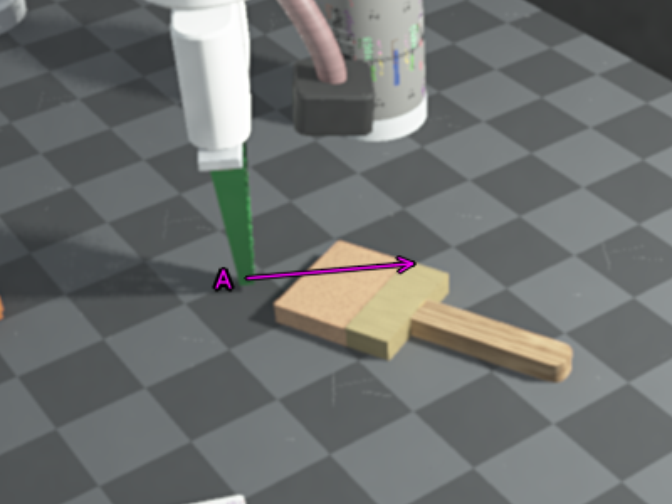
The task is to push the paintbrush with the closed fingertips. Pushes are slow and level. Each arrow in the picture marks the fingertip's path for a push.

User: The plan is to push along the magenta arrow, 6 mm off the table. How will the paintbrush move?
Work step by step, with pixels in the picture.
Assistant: The push goes from [247, 278] to [412, 263].
In the picture, it goes mostly right.
The center of mass is at [402, 311].
The push's line passes above the center of mass.
Pushing right, above the center of mass, turns it clockwise.
Answer: It slides, and turns clockwise by about 30° (seen from above).
